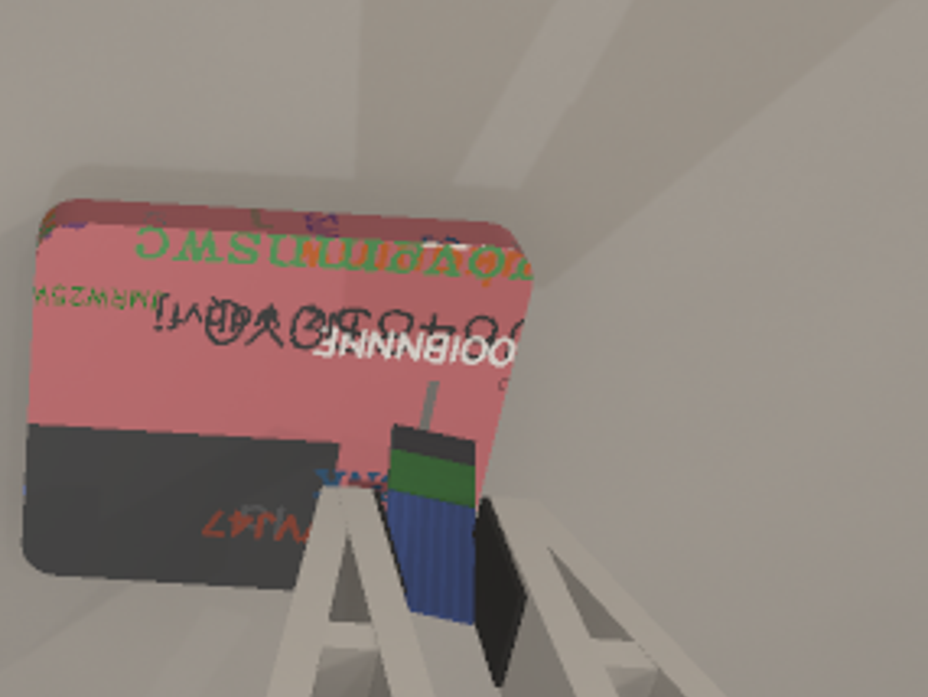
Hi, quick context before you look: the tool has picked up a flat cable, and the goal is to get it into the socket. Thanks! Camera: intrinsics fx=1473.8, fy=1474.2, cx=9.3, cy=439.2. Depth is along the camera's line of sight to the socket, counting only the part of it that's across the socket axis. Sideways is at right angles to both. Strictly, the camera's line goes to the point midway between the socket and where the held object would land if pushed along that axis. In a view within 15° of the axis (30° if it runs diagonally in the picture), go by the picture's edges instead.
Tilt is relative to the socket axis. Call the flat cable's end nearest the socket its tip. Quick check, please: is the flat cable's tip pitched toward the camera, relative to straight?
Yes
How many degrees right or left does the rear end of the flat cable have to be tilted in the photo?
13.3° right.
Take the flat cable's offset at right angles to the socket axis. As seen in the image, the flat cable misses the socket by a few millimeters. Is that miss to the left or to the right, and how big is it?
To the right, 6.4 mm
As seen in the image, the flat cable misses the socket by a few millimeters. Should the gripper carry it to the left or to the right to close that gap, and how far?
To the left, 6.4 mm
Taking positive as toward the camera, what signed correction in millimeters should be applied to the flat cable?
-12.6 mm
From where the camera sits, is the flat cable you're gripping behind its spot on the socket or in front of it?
In front
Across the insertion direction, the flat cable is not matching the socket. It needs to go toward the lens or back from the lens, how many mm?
Back from the lens, 12.6 mm.
